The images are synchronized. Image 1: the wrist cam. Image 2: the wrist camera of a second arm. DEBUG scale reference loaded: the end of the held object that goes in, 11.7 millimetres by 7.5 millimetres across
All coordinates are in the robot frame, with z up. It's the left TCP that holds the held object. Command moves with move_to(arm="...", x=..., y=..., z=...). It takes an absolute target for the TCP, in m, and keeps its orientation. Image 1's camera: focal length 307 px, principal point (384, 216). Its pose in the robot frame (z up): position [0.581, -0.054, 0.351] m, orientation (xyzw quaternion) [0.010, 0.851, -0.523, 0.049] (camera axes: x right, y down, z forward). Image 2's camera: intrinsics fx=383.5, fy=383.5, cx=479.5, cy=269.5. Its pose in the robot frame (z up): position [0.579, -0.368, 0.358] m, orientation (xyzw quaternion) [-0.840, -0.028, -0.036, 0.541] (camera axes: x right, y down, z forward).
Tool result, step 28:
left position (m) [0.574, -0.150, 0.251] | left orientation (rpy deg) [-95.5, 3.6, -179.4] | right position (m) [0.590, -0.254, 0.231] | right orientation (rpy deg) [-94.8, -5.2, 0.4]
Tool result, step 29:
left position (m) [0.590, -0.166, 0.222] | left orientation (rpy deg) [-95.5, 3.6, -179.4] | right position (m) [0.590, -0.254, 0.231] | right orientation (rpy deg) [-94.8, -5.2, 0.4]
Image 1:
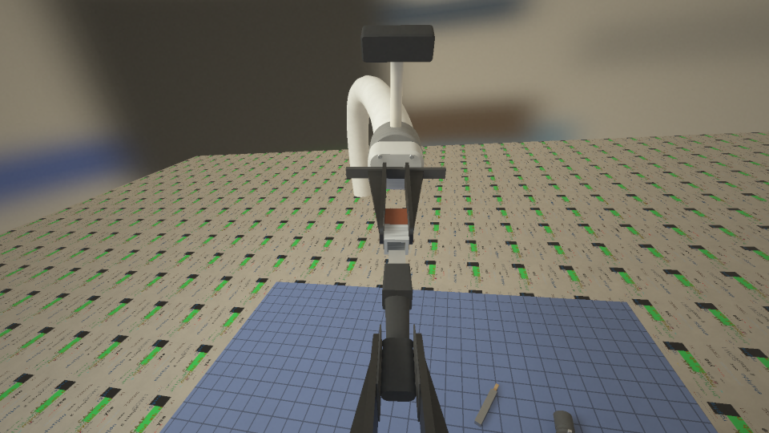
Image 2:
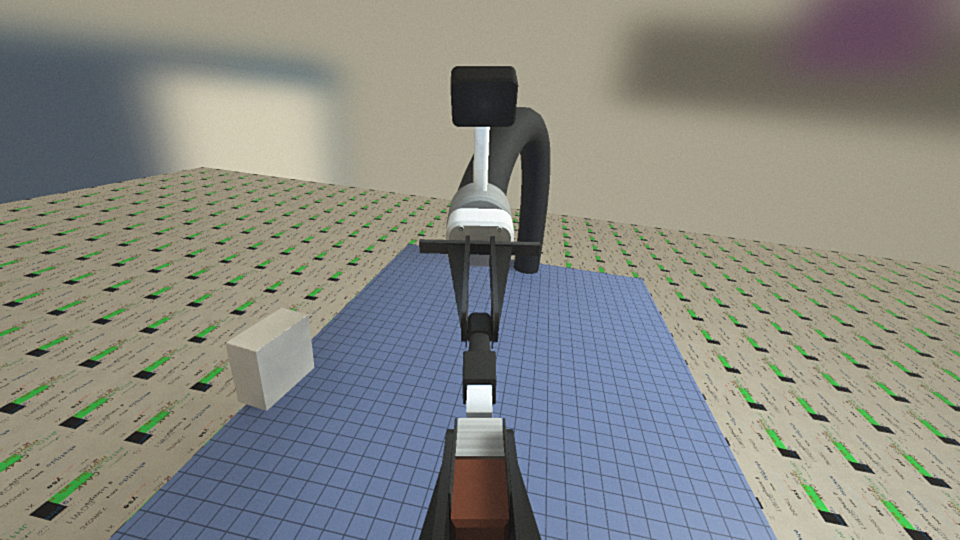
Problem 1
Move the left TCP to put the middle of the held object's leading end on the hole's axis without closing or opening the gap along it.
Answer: move_to(arm="left", x=0.590, y=-0.166, z=0.222)

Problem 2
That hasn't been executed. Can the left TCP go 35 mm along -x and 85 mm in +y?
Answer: move_to(arm="left", x=0.555, y=-0.081, z=0.222)

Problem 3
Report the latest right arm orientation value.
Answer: [-94.8, -5.2, 0.4]
